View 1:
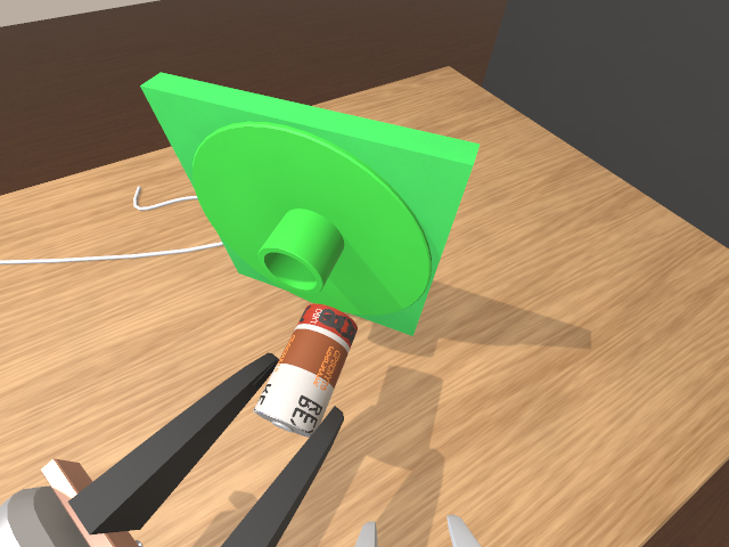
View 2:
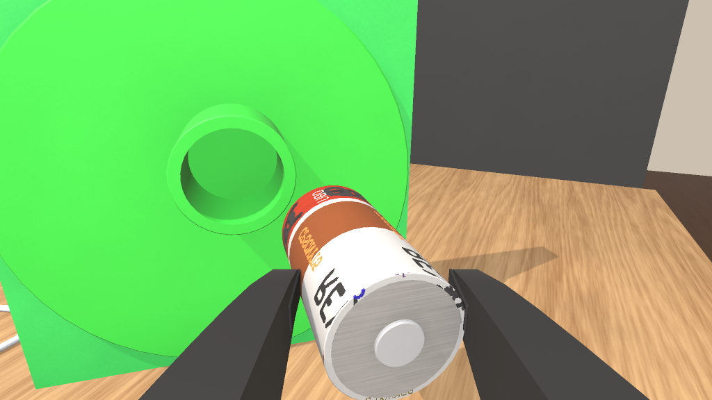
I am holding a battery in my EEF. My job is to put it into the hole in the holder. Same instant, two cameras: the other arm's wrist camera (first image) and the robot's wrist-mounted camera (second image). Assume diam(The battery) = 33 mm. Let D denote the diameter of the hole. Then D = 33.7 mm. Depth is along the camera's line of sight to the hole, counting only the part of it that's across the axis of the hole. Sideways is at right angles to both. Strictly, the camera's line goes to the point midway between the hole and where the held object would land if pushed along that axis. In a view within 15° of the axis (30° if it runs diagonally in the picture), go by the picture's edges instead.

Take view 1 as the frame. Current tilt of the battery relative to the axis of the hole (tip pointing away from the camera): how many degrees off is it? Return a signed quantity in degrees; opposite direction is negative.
1
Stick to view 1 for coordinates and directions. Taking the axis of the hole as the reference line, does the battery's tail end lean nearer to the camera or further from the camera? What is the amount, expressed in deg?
Nearer, 1 degree
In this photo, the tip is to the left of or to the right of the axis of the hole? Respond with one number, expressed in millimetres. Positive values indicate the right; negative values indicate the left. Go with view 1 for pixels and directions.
34.4
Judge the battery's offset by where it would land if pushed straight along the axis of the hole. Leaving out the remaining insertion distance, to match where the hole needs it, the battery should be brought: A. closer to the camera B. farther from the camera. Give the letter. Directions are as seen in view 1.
A
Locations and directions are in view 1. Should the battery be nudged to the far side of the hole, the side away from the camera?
No
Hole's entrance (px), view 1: (290, 272)
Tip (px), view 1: (331, 319)
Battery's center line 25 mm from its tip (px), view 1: (314, 358)
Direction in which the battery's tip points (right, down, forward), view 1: [0.34, -0.77, 0.53]
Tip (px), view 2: (329, 230)
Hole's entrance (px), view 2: (234, 178)
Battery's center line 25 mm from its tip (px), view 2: (350, 264)
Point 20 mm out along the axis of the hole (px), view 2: (234, 197)
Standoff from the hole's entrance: 10.8 mm
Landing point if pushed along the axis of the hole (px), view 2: (323, 218)
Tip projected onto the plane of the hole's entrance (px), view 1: (339, 304)
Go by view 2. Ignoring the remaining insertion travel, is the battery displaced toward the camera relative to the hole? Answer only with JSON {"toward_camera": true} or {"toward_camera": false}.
{"toward_camera": false}
